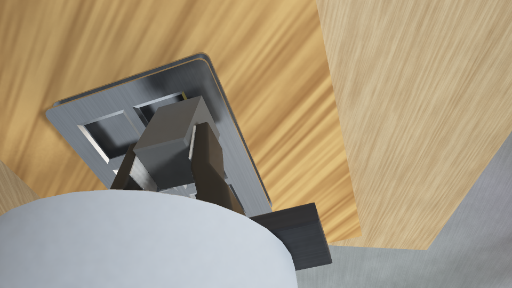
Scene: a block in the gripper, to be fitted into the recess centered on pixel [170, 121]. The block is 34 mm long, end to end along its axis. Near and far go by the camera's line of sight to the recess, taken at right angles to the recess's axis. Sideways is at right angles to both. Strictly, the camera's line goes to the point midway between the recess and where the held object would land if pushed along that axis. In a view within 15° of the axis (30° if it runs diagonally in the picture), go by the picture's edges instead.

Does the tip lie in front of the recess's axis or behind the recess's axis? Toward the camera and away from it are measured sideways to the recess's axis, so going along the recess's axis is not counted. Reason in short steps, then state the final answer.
Tip at (190, 120), recess at (170, 121)
Gap along the axis ≈ 4.2 mm
Pushed straight in, it lands at (191, 115)
Its miss has a component of 12.2 px toward the viewer
Scale that way ≈ 1.69 px/mm
Offset = 12.2 / 1.69 = 7.2 mm
Answer: in front
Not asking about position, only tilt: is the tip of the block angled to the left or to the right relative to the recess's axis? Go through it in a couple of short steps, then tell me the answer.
Tip at (190, 120)
30 mm back along its center line: (173, 160)
If it were straight, that would be at (179, 159)
The difference has a component of 4.7 px to the left
At about 2.55 px/mm, that's 4.7 / 2.55 = 1.8 mm
Its back end leans asin(1.8 / 30) = 3° that way, so its tip points to the right
Answer: right
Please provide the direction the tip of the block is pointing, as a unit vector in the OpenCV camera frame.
[0.05, -0.60, 0.80]
